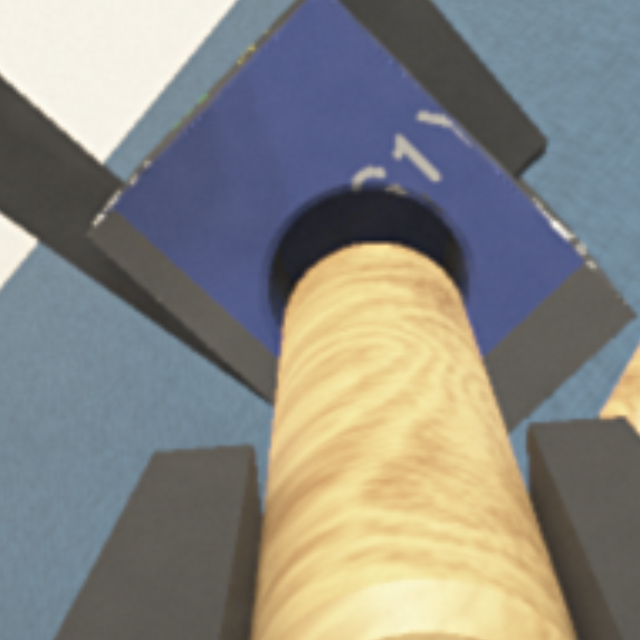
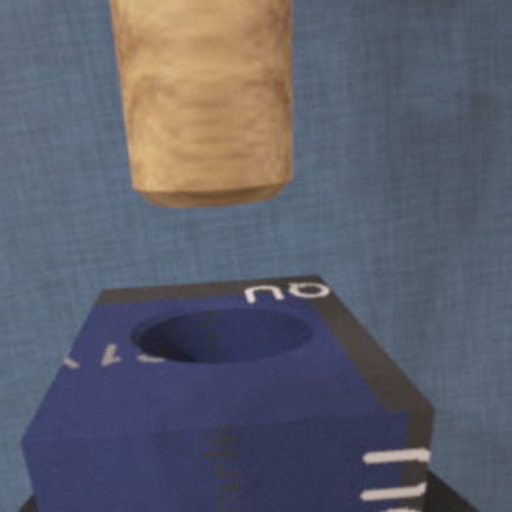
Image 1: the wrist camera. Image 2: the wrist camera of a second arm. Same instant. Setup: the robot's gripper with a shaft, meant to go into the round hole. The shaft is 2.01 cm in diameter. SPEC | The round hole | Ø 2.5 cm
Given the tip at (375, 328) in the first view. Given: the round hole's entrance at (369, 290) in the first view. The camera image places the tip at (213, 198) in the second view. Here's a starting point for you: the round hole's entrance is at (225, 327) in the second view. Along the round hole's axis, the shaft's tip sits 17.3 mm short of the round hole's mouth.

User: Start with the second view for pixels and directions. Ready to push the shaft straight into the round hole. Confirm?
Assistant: Yes. It's lined up and straight, so guide it straight in.
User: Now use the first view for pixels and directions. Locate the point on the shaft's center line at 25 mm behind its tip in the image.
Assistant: (383, 406)
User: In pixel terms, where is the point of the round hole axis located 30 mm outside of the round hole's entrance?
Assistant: (377, 368)
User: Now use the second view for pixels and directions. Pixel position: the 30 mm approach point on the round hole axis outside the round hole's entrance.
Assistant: (210, 83)
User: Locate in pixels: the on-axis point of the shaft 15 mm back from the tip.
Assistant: (205, 59)
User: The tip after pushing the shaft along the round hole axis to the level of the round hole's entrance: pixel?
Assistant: (222, 328)
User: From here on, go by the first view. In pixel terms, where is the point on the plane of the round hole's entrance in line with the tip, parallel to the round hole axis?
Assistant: (370, 286)
